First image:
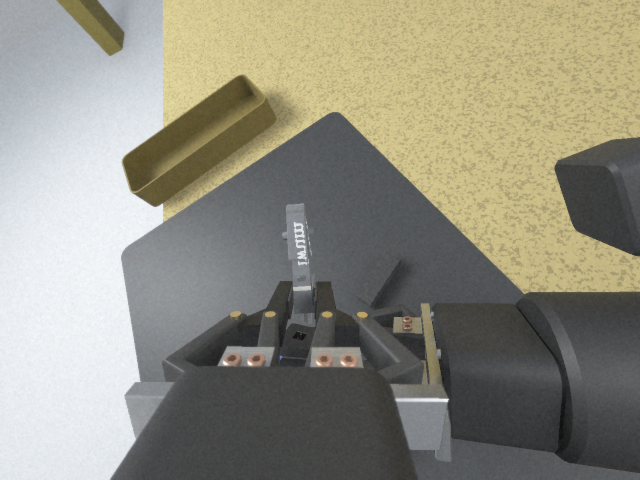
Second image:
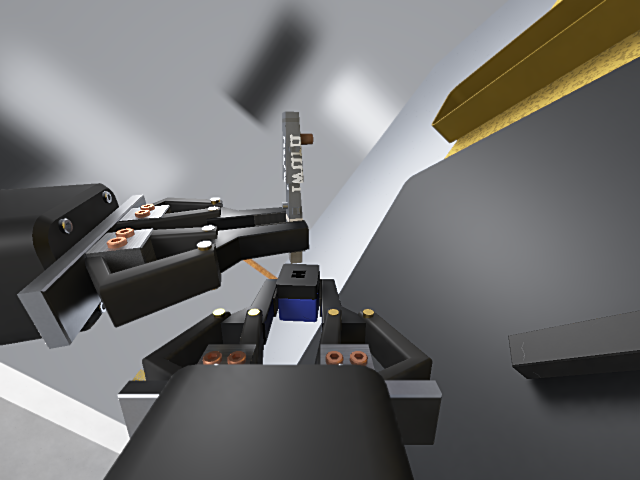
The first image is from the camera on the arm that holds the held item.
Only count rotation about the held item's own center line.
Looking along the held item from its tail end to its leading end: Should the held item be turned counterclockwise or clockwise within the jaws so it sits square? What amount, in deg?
0 degrees
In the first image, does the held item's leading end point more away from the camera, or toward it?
away
